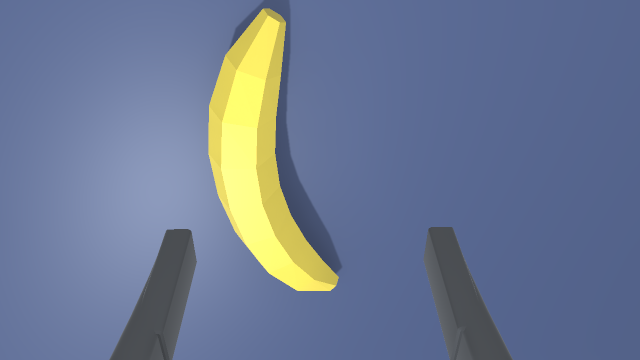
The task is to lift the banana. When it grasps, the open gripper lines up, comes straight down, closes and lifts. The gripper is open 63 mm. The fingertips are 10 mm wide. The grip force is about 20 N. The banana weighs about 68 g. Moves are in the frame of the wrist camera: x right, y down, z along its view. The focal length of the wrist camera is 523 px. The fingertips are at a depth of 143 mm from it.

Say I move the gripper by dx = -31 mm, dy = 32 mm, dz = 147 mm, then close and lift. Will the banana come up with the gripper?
No

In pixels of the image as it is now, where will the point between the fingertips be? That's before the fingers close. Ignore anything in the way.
(258, 269)

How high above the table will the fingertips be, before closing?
4 mm

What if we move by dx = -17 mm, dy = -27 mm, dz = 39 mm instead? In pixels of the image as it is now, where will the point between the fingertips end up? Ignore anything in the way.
(263, 153)

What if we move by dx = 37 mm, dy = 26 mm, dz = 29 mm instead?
(425, 314)

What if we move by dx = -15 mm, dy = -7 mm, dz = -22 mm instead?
(243, 224)

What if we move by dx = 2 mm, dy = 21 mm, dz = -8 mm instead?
(316, 332)

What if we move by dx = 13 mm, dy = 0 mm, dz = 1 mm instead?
(356, 244)

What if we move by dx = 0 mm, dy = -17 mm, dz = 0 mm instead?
(310, 181)

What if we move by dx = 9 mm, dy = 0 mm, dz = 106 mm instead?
(333, 217)
